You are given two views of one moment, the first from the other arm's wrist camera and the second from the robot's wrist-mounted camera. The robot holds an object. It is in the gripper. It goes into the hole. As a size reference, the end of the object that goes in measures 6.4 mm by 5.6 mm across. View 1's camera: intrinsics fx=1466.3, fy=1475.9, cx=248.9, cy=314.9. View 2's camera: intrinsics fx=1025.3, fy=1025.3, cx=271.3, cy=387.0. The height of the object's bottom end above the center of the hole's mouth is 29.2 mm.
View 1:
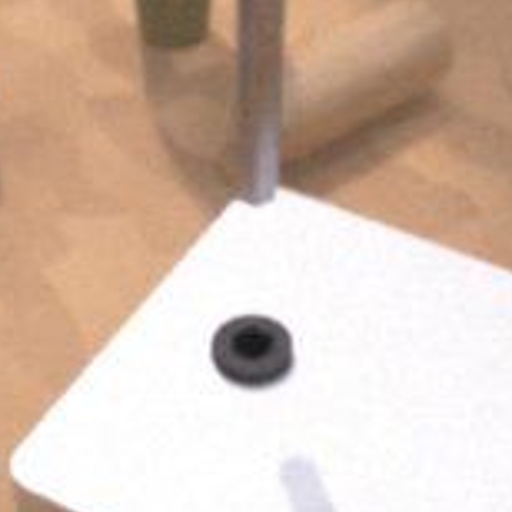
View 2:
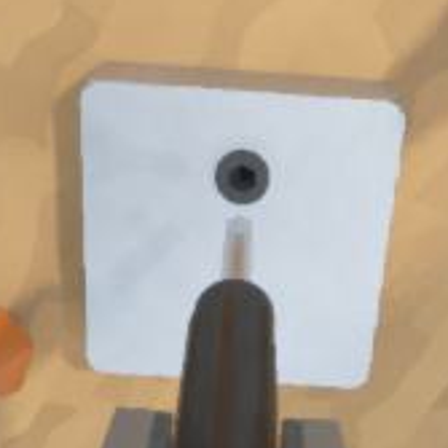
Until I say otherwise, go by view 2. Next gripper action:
It's lined up and straight, so slide it straight in.
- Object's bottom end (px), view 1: (255, 195)
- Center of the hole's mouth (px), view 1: (252, 343)
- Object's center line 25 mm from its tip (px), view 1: (259, 44)
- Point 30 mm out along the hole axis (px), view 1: (255, 191)
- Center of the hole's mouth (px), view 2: (242, 179)
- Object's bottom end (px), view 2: (239, 228)
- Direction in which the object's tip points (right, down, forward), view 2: [0.00, -0.53, 0.85]
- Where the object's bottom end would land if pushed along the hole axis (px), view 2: (242, 179)
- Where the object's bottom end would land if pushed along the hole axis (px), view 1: (252, 343)
